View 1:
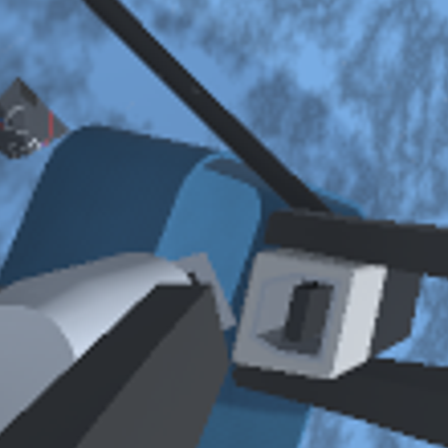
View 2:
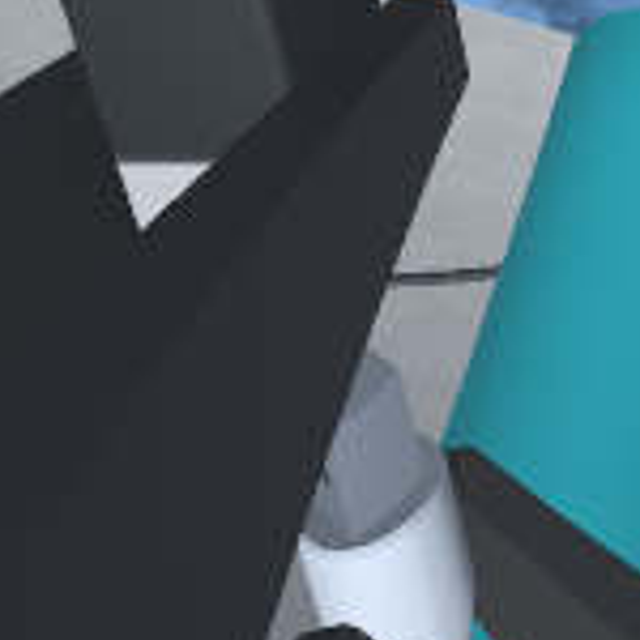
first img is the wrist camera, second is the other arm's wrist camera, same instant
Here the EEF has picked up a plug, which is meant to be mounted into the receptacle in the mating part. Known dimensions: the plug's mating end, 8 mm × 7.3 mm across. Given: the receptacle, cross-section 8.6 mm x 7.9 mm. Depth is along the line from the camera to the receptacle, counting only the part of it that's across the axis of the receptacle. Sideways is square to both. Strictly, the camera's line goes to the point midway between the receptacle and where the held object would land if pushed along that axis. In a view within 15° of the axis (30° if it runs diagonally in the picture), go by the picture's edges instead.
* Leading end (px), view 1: (187,302)
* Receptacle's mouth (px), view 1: (294,315)
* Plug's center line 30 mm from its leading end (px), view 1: (31,366)
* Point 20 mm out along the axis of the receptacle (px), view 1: (224,336)
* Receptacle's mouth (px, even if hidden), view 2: (300,236)
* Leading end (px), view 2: (342,385)
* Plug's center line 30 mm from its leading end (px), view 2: (408,628)
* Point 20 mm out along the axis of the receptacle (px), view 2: (351,417)
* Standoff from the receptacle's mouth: 21 mm
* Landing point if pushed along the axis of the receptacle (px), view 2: (289,198)
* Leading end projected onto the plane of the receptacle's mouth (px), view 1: (266,285)

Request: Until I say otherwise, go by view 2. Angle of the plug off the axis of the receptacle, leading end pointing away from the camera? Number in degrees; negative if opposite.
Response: 5

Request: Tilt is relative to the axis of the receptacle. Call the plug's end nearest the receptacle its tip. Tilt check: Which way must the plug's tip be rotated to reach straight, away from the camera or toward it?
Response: The tip must be rotated 5° toward the camera.

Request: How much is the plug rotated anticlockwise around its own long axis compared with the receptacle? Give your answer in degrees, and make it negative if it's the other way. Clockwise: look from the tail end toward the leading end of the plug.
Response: 35

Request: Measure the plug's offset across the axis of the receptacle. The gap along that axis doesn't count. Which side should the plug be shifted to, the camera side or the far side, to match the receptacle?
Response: The camera side, 5 mm.

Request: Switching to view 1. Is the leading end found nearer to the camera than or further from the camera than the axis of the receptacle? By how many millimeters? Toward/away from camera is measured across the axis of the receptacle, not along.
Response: Further, 2 mm

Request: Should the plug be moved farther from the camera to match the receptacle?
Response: No

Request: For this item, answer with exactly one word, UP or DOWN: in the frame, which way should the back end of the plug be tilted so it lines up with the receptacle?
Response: UP

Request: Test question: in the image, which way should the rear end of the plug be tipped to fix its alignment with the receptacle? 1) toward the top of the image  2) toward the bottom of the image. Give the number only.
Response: 1
